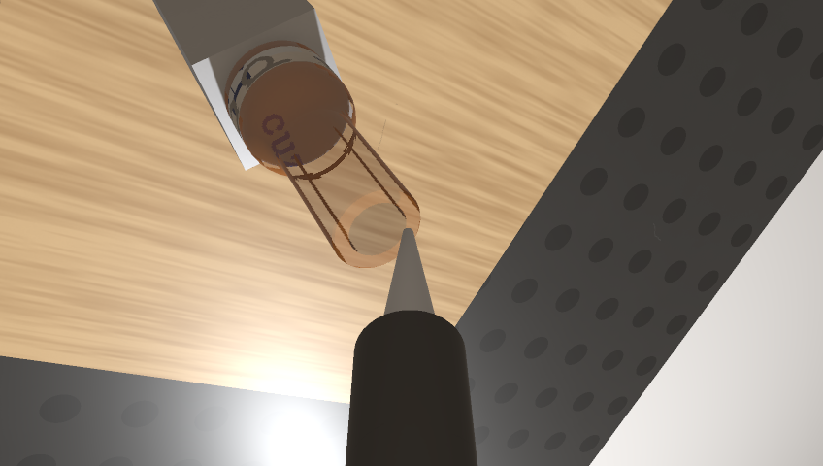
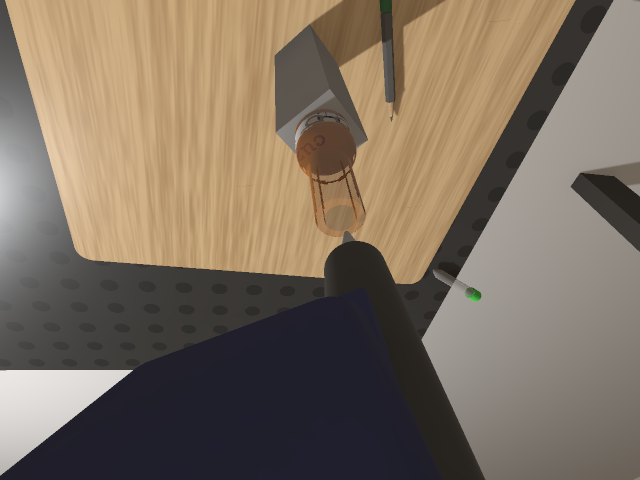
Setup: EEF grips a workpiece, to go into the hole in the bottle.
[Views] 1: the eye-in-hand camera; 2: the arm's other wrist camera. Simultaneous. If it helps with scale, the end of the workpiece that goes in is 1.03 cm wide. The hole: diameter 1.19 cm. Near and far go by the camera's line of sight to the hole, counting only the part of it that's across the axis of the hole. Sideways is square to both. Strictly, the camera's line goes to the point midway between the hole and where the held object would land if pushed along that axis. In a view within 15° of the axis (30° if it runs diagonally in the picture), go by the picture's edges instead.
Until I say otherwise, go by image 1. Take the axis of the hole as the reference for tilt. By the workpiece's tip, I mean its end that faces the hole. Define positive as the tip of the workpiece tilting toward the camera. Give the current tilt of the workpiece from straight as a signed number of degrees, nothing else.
-15
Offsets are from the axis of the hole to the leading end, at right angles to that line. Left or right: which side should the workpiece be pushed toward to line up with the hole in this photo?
left
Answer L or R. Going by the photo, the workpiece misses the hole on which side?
R
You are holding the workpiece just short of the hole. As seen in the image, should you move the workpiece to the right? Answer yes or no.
No
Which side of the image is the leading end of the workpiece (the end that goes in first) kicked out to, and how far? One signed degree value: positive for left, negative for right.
-19°
